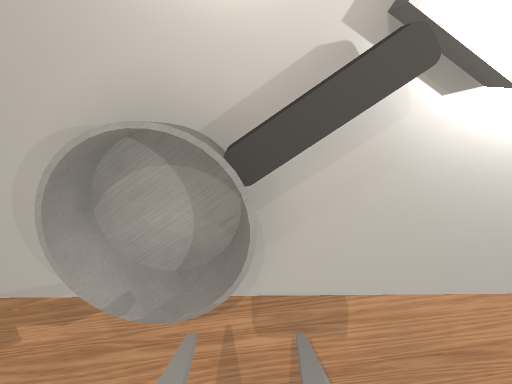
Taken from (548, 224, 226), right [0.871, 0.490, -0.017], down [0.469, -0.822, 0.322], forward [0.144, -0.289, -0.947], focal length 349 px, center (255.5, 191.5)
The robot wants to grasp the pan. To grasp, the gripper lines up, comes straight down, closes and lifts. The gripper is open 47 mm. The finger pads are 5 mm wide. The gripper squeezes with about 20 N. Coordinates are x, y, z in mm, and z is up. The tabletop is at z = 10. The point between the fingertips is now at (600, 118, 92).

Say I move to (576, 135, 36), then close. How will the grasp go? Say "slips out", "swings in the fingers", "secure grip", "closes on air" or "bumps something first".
swings in the fingers
